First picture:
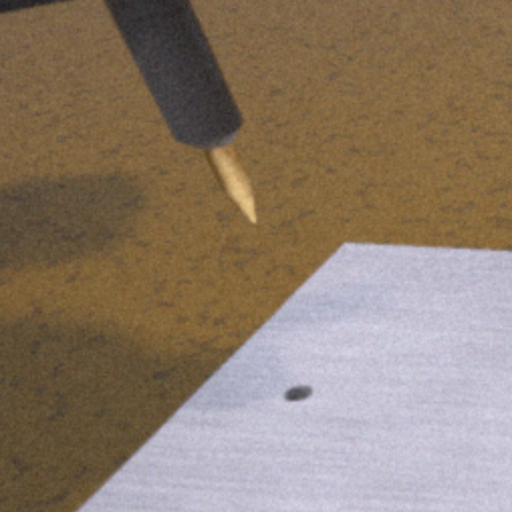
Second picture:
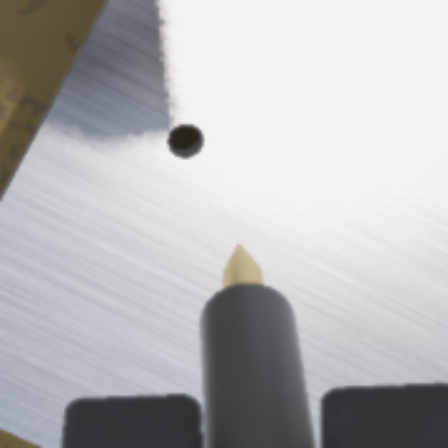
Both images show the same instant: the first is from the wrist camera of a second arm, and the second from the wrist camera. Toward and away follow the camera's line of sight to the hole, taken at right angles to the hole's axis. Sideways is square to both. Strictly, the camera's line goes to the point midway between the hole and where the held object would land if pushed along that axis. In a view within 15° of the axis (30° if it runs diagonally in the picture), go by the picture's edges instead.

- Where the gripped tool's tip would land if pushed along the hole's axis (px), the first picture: [313, 395]
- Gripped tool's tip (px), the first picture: [253, 222]

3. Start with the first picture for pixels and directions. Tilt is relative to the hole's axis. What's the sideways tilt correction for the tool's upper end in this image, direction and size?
Right, 6°
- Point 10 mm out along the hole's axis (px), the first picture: [280, 342]

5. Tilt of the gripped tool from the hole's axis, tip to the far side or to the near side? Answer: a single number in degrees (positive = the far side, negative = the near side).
6

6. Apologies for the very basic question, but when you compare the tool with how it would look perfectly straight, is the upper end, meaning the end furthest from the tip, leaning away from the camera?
No
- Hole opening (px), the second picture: [185, 141]
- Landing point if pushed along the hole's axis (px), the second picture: [204, 152]
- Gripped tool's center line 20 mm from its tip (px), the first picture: [192, 93]

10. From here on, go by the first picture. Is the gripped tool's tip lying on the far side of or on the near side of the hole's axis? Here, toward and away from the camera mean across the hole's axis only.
Near side

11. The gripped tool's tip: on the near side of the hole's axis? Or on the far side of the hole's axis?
Near side
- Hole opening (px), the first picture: [298, 393]
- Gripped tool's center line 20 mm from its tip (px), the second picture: [250, 351]
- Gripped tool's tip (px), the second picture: [239, 245]
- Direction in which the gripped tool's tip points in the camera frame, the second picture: [0.07, -0.51, 0.86]

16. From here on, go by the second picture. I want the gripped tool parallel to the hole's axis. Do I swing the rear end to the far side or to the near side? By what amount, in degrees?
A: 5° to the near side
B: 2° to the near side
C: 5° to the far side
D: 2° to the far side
A

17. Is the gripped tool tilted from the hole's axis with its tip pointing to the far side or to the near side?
Near side
